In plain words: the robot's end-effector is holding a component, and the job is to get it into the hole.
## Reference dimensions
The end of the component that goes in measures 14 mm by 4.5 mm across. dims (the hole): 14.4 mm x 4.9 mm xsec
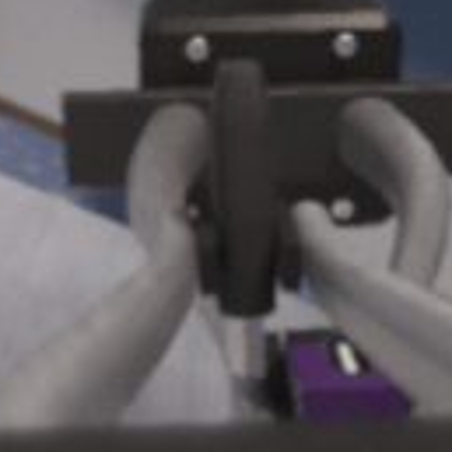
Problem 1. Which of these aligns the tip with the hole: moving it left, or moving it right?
Right
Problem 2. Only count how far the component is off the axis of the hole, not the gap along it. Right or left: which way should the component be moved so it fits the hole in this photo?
right
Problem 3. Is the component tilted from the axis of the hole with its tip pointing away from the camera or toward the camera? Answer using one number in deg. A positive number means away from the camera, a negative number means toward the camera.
0
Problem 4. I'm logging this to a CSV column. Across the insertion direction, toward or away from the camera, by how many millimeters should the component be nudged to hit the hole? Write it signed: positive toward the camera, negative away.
-3.0
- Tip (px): x=245, y=360
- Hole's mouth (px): x=347, y=353
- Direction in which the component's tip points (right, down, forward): [0.03, 0.98, 0.20]
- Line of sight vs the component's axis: 69°
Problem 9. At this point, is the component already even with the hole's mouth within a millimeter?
Yes
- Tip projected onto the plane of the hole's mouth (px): x=245, y=361
